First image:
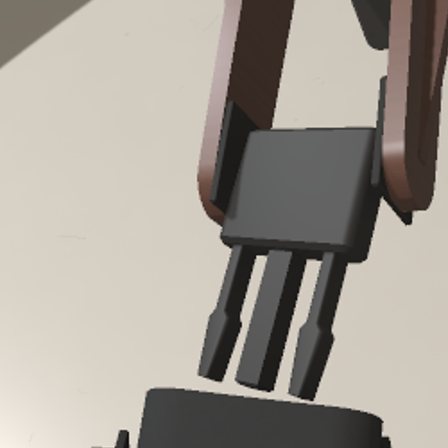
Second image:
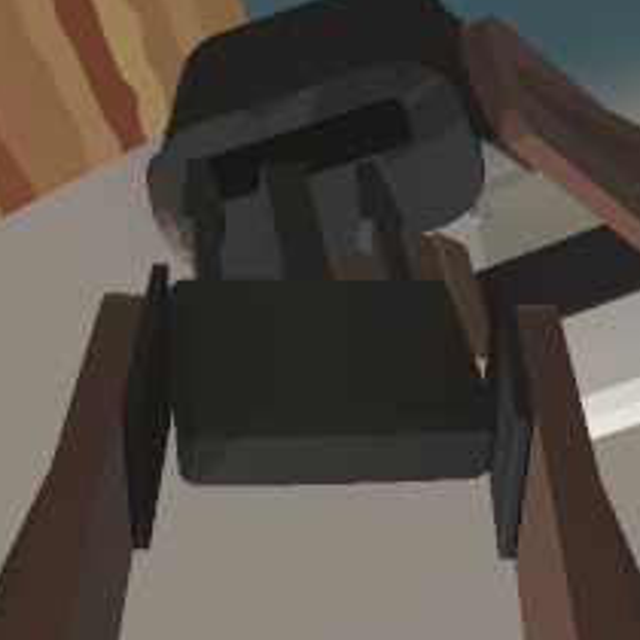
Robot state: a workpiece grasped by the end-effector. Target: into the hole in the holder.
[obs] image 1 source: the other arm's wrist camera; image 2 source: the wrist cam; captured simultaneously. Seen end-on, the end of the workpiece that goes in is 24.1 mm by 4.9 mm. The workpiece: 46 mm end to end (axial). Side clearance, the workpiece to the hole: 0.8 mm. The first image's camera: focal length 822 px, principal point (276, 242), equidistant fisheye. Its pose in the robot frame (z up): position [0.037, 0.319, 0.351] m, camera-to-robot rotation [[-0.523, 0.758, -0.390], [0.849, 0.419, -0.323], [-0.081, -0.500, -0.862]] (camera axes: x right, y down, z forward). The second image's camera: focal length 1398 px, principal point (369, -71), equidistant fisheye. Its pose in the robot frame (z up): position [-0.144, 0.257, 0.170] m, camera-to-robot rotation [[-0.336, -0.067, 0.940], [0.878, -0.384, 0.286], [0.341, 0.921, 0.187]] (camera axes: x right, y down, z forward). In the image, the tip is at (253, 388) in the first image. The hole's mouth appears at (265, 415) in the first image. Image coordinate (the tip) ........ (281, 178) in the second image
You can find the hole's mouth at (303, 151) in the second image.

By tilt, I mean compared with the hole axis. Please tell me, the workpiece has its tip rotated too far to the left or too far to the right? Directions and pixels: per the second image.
Too far to the left.

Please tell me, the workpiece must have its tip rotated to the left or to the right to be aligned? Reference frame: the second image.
To the right.

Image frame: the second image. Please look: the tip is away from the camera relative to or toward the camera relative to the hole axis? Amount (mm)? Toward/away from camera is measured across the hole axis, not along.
away, 1.2 mm

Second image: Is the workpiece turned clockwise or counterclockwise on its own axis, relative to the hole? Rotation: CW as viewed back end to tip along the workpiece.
clockwise

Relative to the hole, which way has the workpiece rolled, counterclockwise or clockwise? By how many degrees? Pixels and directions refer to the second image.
clockwise, 27°

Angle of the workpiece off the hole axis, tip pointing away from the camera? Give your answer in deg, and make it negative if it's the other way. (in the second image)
-2

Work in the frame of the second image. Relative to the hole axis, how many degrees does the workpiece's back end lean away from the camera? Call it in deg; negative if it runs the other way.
2

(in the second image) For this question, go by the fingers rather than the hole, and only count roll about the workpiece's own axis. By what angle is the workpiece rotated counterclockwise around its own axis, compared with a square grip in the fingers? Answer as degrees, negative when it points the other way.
-5
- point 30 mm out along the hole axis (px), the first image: (288, 247)
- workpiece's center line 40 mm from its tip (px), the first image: (311, 167)
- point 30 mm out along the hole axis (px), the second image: (293, 299)
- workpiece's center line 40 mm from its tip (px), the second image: (332, 412)
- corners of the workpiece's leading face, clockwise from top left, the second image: (186, 157), (377, 161), (371, 197), (184, 193)
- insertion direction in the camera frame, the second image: [-0.01, -0.34, 0.94]
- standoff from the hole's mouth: 4.4 mm
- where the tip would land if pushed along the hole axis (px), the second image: (282, 159)
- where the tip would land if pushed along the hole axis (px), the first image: (249, 413)
